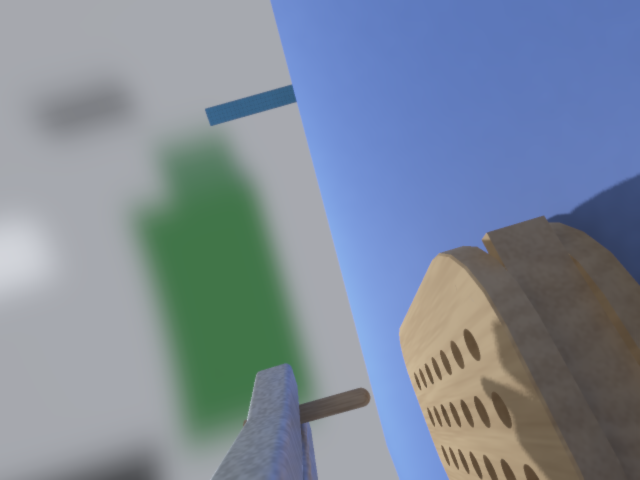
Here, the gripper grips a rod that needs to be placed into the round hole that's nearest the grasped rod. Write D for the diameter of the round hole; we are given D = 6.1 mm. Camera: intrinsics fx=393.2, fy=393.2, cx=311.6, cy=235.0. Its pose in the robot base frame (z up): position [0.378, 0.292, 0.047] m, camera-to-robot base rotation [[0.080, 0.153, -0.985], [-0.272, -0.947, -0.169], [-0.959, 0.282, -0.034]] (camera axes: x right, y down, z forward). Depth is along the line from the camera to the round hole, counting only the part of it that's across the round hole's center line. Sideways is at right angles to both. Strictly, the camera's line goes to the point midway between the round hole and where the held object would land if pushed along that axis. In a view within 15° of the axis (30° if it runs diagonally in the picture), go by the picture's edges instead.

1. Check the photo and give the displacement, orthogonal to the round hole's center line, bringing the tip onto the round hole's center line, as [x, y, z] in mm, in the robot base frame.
[0.0, 2.2, 0.0]

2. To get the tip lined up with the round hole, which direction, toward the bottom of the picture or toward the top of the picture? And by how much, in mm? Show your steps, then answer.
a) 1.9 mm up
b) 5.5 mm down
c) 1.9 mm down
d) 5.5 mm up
Tip at (369, 394), round hole at (445, 362)
Gap along the axis ≈ 19.6 mm
Pushed straight in, it lands at (447, 370)
Its miss has a component of 8.6 px toward the bottom of the picture
Scale that way ≈ 4.55 px/mm
Offset = 8.6 / 4.55 = 1.9 mm
Final answer: a

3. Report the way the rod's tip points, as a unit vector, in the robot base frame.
[0.14, 0.06, -0.99]

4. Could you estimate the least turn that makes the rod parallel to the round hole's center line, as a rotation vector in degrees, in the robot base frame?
[-4, 8, 0]

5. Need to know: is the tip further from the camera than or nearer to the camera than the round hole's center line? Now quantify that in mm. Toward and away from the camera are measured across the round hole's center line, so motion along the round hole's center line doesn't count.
Further, 1.2 mm

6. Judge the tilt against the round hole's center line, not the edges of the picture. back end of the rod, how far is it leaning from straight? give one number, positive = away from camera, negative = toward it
+9°

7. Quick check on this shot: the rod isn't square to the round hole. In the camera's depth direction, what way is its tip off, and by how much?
Toward the camera, 9°

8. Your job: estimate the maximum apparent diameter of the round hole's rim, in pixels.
27 px

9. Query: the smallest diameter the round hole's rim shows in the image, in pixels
6 px

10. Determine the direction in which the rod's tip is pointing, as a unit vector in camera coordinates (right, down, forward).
[0.94, -0.31, -0.12]

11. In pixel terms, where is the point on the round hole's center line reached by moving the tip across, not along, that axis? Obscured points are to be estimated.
(367, 386)

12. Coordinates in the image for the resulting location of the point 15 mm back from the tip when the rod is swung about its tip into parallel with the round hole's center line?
(309, 413)
